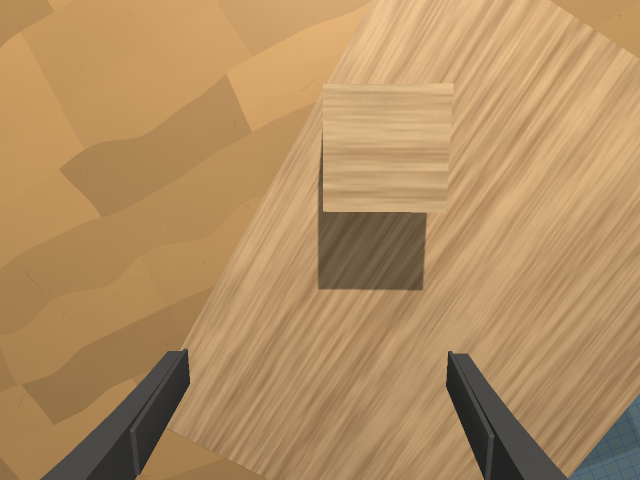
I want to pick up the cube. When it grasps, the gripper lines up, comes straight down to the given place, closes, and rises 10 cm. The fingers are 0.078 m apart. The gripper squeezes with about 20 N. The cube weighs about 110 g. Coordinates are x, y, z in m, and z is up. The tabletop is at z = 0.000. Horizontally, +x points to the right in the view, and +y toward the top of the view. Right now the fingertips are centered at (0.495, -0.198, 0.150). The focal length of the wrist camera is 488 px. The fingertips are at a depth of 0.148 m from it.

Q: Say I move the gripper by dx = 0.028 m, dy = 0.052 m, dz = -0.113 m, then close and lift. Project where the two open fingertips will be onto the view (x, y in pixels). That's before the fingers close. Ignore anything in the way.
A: (303, 162) and (460, 161)

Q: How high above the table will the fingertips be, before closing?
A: 0.038 m

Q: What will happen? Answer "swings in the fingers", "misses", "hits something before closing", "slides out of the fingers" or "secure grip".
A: secure grip
